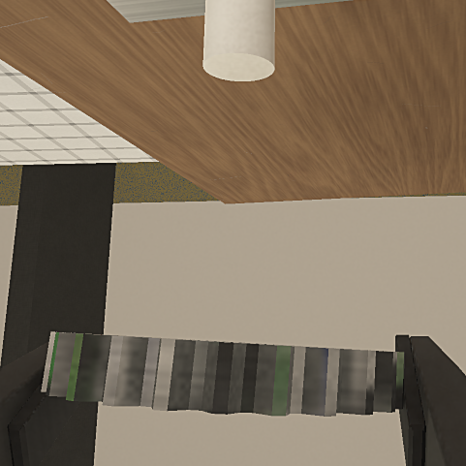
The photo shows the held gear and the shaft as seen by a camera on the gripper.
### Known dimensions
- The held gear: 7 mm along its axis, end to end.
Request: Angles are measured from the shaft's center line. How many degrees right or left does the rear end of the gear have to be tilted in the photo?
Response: 4° right.
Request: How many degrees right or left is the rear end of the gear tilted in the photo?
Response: 4° left.
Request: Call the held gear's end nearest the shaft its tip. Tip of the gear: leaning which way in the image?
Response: Right
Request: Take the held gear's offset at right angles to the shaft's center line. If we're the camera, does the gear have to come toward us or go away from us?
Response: toward us
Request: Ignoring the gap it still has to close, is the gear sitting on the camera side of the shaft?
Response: No
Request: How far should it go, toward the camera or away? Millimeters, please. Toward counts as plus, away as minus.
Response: +2 mm
